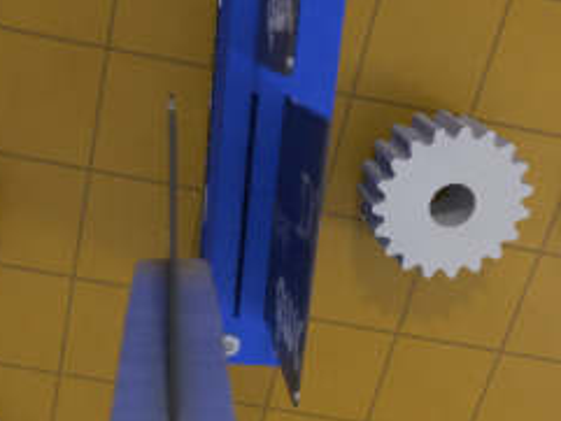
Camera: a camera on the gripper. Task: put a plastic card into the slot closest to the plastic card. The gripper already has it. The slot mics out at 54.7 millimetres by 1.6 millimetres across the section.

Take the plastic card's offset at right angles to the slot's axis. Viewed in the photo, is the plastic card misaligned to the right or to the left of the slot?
Left

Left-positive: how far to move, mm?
-17.8 mm

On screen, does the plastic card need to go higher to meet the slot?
No

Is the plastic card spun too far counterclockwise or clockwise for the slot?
Counterclockwise
